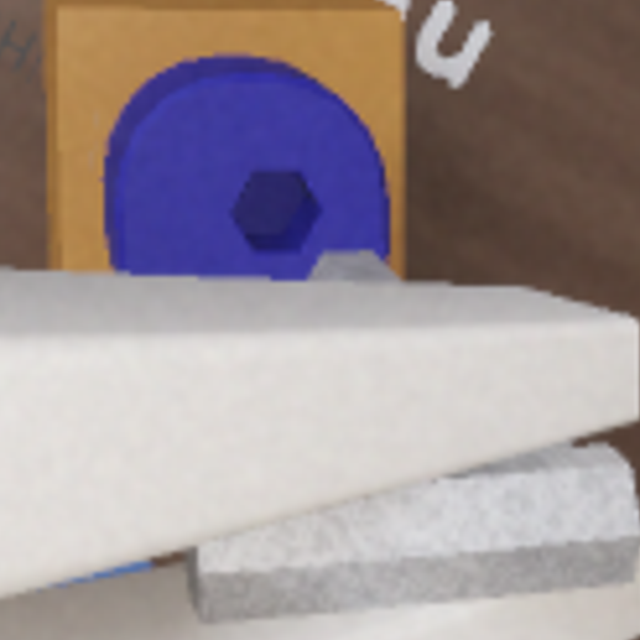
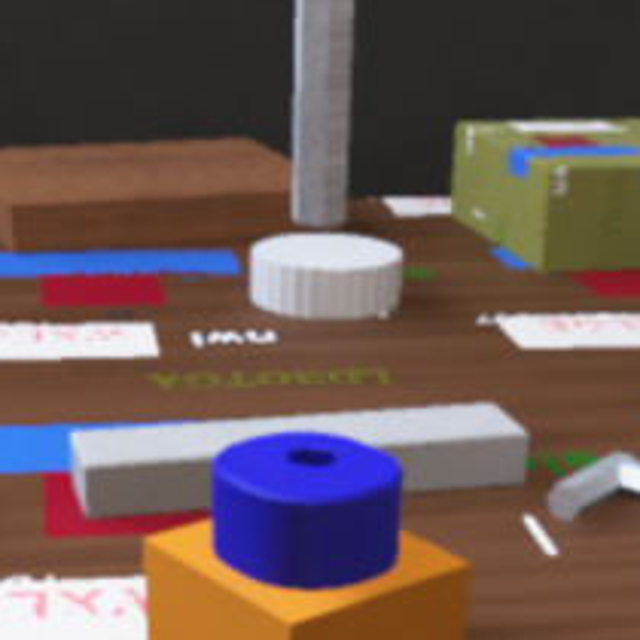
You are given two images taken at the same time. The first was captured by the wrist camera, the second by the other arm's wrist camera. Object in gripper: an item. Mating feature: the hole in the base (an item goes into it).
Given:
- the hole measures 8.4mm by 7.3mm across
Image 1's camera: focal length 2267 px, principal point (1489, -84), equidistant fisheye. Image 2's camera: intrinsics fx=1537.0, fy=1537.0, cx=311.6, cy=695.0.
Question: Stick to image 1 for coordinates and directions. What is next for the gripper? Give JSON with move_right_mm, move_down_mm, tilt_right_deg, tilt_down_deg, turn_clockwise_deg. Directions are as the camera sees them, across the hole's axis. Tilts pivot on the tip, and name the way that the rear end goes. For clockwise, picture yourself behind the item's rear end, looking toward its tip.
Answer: {"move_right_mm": 0.1, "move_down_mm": 0.0, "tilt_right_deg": 0, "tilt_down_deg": 0, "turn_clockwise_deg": 0}
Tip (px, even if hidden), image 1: (346, 293)
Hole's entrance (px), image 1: (277, 212)
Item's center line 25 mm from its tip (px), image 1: (418, 374)
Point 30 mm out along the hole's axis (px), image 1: (338, 283)
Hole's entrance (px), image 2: (312, 456)
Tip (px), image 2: (318, 223)
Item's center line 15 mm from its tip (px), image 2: (321, 107)
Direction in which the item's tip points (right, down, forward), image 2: [-0.03, 0.87, 0.49]
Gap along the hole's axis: 33.8 mm
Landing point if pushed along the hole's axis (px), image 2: (312, 456)
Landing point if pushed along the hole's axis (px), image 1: (276, 212)
